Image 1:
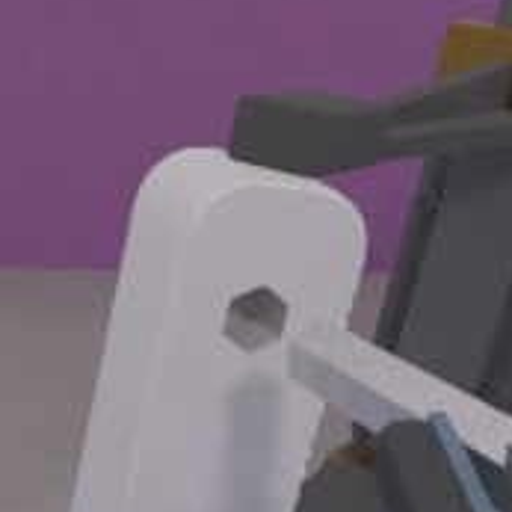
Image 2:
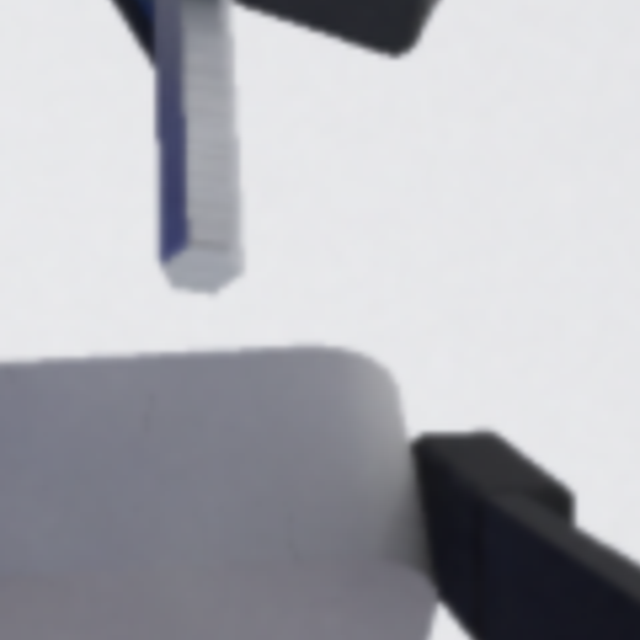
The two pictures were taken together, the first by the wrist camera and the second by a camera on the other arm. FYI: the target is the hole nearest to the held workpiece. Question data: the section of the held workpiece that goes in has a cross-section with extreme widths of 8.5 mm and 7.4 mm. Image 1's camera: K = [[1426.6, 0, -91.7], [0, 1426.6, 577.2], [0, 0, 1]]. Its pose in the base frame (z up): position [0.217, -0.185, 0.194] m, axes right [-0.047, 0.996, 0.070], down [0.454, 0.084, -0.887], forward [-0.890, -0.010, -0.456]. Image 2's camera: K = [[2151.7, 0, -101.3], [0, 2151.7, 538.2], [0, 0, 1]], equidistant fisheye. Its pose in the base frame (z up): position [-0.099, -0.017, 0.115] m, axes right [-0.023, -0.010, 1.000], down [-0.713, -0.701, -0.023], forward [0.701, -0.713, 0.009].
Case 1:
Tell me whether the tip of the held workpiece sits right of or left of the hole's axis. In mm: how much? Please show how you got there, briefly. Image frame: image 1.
Tip at (317, 354), hole at (255, 319)
Gap along the axis ≈ 19.0 mm
Pushed straight in, it lands at (260, 306)
Its miss has a component of 3.0 px right
Scale that way ≈ 7.59 px/mm
Offset = 3.0 / 7.59 = 0.4 mm
Answer: Right, 0.4 mm
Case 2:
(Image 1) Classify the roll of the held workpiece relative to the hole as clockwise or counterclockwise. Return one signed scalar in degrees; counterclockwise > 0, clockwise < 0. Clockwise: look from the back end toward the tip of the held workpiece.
12
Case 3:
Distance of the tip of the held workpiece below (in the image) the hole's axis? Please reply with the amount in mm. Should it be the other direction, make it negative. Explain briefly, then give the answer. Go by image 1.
Tip at (317, 354), hole at (255, 319)
Gap along the axis ≈ 19.0 mm
Pushed straight in, it lands at (260, 306)
Its miss has a component of 12.8 px up in the image
Scale that way ≈ 7.73 px/mm
Offset = 12.8 / 7.73 = 1.7 mm
Answer: -1.7
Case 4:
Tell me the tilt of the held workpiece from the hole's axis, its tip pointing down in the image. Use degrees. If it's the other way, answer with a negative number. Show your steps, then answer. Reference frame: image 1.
Tip at (317, 354)
30 mm back along its center line: (442, 427)
If it were straight, that would be at (437, 451)
The difference has a component of 24.6 px up in the image
At about 9.89 px/mm, that's 24.6 / 9.89 = 2.5 mm
Its back end leans asin(2.5 / 30) = 5° that way, so its tip points down in the image
Answer: 5
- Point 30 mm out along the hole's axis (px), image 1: (351, 400)
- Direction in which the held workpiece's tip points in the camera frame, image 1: [-0.14, -0.38, 0.92]
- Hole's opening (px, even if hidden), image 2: (203, 434)
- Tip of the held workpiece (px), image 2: (201, 271)
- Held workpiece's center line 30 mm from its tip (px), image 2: (194, 54)
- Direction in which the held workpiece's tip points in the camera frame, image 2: [-0.07, 0.82, -0.56]
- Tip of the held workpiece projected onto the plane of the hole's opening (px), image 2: (222, 432)
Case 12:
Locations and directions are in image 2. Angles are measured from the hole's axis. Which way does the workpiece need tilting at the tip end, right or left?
Right
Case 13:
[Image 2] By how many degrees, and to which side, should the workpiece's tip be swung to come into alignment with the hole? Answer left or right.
5 degrees, right
